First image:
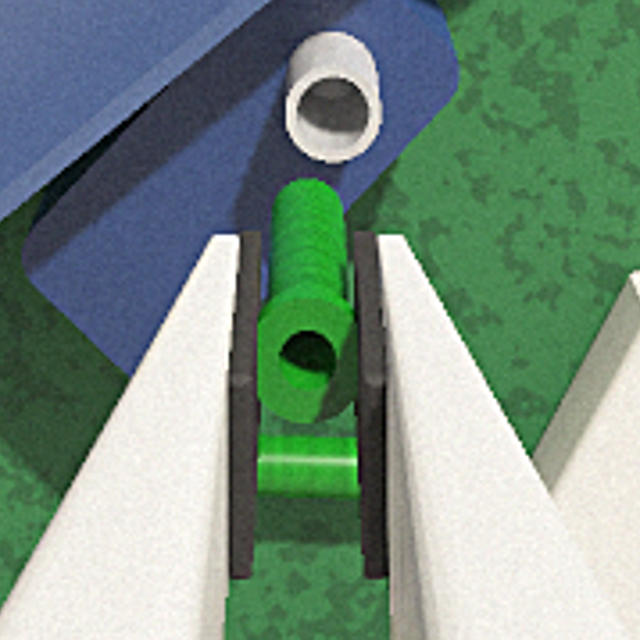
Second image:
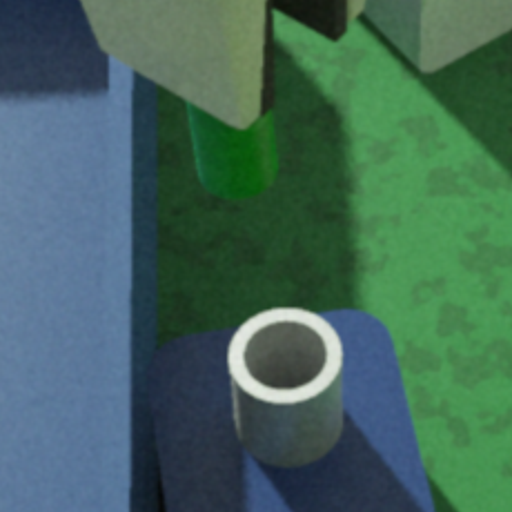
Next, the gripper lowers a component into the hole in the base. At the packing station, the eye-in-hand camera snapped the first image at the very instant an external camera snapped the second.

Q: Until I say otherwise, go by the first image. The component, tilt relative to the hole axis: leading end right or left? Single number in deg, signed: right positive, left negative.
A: 0
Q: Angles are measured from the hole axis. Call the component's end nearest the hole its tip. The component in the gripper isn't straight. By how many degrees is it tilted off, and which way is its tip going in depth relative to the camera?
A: 3°, tip away from the camera
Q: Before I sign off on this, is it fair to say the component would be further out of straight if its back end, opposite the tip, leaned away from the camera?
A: No
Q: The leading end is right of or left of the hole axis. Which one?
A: Left
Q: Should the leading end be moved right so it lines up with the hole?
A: Yes
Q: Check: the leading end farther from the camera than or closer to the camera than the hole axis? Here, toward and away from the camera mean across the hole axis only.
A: Closer
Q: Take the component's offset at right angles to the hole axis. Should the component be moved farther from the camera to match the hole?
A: Yes
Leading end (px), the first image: [307, 215]
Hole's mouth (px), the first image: [333, 113]
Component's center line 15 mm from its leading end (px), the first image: [307, 281]
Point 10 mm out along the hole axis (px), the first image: [334, 146]
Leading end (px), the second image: [238, 169]
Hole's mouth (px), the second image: [285, 354]
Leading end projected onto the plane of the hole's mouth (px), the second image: [254, 367]
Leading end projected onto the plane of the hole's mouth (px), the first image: [307, 99]
